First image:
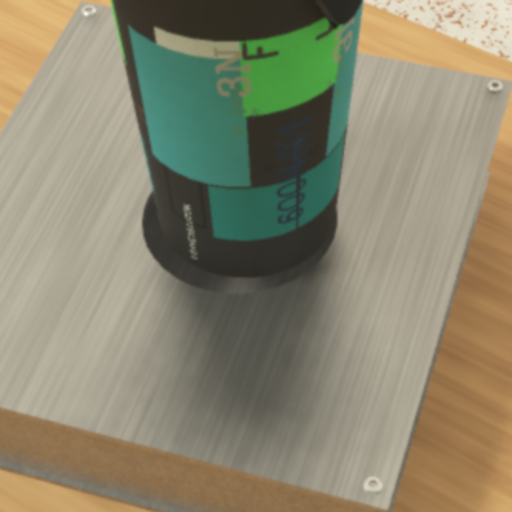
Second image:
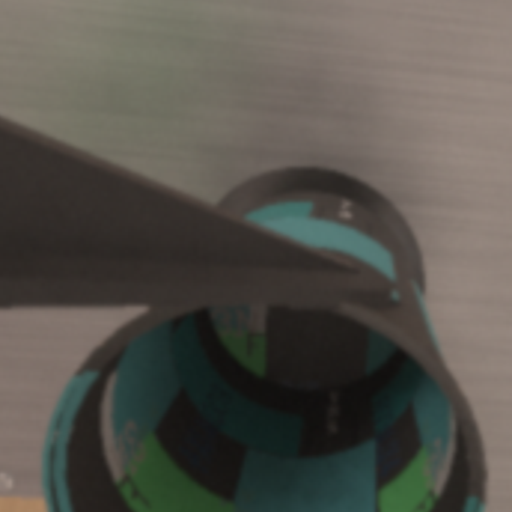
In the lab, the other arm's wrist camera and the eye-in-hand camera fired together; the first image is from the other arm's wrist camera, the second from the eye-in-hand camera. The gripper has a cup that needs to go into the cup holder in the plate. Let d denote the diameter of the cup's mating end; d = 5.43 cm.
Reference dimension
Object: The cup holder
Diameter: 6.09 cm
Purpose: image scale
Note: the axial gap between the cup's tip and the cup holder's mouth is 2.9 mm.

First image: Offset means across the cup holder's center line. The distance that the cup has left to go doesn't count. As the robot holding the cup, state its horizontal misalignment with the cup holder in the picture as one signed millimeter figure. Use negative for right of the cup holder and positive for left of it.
-3 mm
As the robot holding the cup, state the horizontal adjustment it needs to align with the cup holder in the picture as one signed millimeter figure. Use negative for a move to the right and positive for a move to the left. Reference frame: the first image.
+3 mm
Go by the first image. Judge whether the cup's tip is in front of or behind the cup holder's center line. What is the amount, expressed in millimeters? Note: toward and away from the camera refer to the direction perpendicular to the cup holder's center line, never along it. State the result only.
0 mm
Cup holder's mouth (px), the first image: (239, 217)
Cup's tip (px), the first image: (247, 209)
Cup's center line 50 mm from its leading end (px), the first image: (240, 59)
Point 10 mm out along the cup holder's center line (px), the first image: (238, 191)
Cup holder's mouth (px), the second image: (309, 283)
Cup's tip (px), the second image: (311, 296)
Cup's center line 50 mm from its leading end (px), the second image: (295, 375)
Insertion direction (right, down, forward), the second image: [-0.09, -0.38, 0.92]
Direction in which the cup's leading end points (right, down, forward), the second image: [-0.08, -0.38, 0.92]
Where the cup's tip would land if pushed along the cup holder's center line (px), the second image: (312, 292)
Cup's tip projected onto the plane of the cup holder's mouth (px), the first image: (247, 216)
